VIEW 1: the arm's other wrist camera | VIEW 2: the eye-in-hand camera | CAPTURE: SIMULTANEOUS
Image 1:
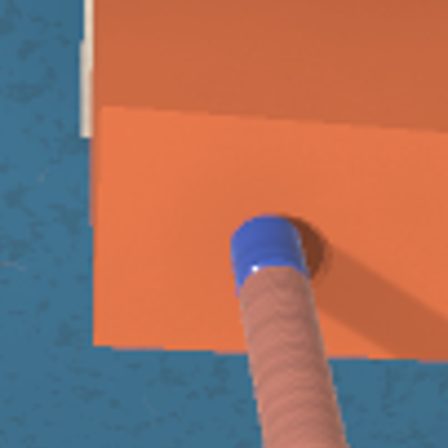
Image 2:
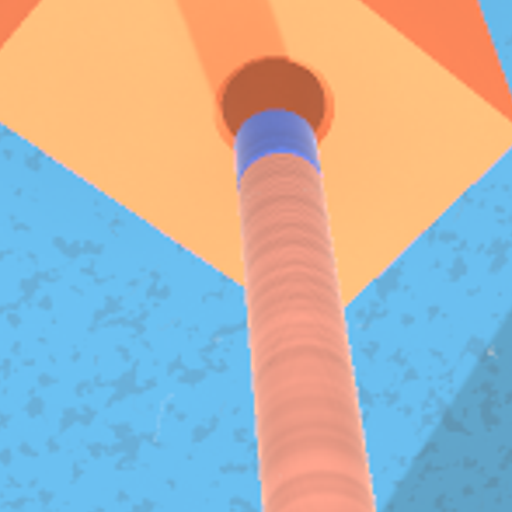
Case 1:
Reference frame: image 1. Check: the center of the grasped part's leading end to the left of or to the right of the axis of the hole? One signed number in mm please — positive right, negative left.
-1.8
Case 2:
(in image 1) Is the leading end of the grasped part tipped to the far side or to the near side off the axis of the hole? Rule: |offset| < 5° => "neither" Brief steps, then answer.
If it were straight, the grasped part would be seen about 35° from end-on
It's seen about 37° from end-on
Its rear end leans 37 - 35 = 2° to the far side, so its leading end points to the near side
Final answer: neither
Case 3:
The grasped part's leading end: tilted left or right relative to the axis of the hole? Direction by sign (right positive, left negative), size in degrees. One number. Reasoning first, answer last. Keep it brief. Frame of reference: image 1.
Leading end at (264, 240)
30 mm back along its center line: (295, 393)
If it were straight, that would be at (287, 388)
The difference has a component of 7.1 px right
At about 8.46 px/mm, that's 7.1 / 8.46 = 0.8 mm
Its rear end leans asin(0.8 / 30) = 2° that way, so its leading end points left
Final answer: -2
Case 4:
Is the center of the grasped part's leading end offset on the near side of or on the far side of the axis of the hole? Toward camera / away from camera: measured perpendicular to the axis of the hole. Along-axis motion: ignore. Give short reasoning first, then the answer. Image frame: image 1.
Image 1: leading end at (264, 240), hole at (281, 259)
Image 2: leading end at (274, 142), hole at (274, 110)
Let g be the gap along the axis, d the offset away from image 1's camera, and s the offset to the right in image 1
s ≈ -1.8 mm
In image 1 it looks -2.7 mm out along the axis: 0.58 g + 0.81 d + 0.01 s = -2.7
In image 2 it looks 3.6 mm out along the axis: 0.48 g - 0.73 d - 0.48 s = 3.6
Solving: g = 0.3 mm, d = -3.5 mm
Final answer: near side
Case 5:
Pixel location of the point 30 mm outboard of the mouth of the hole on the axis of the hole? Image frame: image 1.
(305, 406)
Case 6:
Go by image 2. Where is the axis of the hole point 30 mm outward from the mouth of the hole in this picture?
(294, 256)
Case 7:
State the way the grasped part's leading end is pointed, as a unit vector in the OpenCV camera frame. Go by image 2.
[-0.06, -0.57, 0.82]
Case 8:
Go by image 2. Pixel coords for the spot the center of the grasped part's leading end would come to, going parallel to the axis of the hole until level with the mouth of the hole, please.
(274, 141)
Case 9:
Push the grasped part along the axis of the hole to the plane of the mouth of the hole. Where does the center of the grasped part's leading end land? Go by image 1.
(264, 239)
